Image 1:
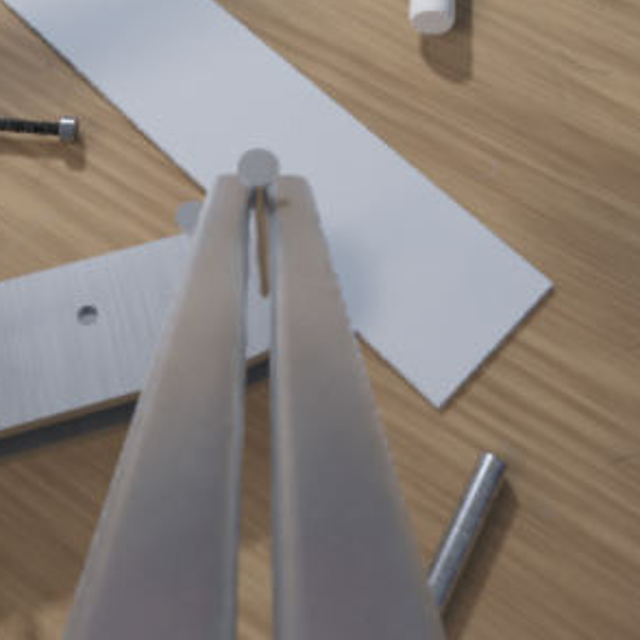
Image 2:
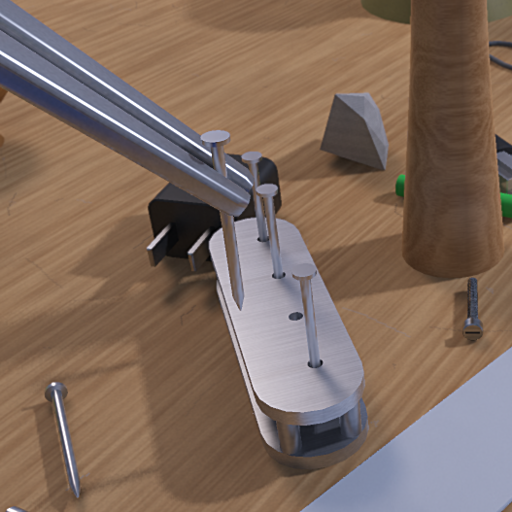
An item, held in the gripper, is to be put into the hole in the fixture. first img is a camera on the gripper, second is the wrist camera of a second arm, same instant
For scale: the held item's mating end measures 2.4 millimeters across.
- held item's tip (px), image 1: (264, 297)
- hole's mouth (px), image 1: (87, 315)
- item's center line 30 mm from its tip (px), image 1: (260, 203)
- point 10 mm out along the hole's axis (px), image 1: (80, 291)
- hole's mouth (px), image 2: (295, 316)
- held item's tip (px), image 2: (240, 310)
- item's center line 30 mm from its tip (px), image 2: (221, 182)
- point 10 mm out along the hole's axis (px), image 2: (291, 283)
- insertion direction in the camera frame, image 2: [0.00, 0.84, 0.54]
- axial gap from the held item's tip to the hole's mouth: 24.4 mm
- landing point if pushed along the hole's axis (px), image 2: (255, 399)
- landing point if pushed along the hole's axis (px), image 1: (264, 356)

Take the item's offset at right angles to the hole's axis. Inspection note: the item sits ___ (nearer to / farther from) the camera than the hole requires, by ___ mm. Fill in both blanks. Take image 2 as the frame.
Nearer to, 29.0 mm

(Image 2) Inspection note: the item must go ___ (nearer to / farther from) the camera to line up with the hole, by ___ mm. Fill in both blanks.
Farther from, 29.0 mm

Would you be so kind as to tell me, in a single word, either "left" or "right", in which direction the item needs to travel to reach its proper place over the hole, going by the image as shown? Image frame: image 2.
right

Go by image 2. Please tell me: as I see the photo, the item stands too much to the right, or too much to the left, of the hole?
Too much to the left

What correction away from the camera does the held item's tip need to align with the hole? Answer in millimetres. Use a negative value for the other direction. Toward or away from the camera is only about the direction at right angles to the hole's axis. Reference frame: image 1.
12.7

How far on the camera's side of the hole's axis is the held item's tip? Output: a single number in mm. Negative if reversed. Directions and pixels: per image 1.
12.7
